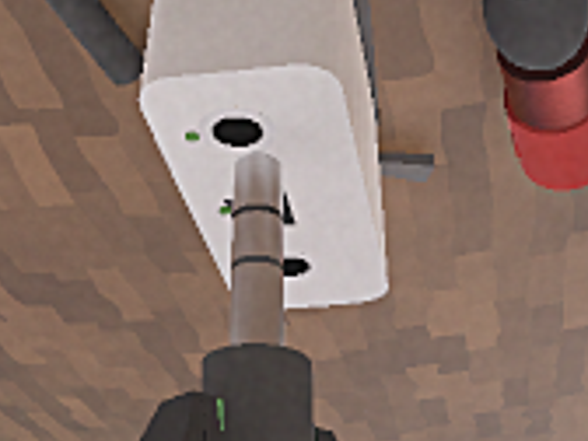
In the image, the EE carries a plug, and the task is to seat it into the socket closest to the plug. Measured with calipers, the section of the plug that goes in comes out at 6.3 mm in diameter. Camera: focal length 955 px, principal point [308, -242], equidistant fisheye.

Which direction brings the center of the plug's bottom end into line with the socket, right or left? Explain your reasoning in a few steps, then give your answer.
Tip at [258, 161], socket at [237, 131]
Gap along the axis ≈ 4.7 mm
Pushed straight in, it lands at [259, 133]
Its miss has a component of 21.7 px right
Scale that way ≈ 7.39 px/mm
Offset = 21.7 / 7.39 = 2.9 mm
So: Left

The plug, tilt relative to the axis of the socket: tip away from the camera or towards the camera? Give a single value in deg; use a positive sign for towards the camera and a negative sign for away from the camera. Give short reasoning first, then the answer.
Tip at [258, 161]
30 mm back along its center line: [256, 365]
If it were straight, that would be at [253, 366]
The difference has a component of 1.6 px towards the camera
At about 3.22 px/mm, that's 1.6 / 3.22 = 0.5 mm
Its tail end leans asin(0.5 / 30) = 1° that way, so its tip points away from the camera
So: -1

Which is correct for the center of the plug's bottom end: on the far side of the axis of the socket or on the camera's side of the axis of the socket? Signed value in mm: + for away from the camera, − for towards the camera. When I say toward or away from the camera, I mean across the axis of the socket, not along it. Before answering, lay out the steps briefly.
Tip at [258, 161], socket at [237, 131]
Gap along the axis ≈ 4.7 mm
Pushed straight in, it lands at [259, 133]
Its miss has a component of 1.0 px away from the camera
Scale that way ≈ 4.31 px/mm
Offset = 1.0 / 4.31 = 0.2 mm
So: 0.2

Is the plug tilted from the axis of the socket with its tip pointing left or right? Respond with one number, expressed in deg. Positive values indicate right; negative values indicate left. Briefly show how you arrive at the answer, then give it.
Tip at [258, 161]
30 mm back along its center line: [256, 365]
If it were straight, that would be at [253, 366]
The difference has a component of 3.6 px right
At about 8.88 px/mm, that's 3.6 / 8.88 = 0.4 mm
Its tail end leans asin(0.4 / 30) = 1° that way, so its tip points left
So: -1
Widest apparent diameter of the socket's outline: 52 px
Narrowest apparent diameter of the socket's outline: 30 px
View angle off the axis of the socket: 53 degrees
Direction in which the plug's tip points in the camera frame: [-0.03, -0.50, 0.87]
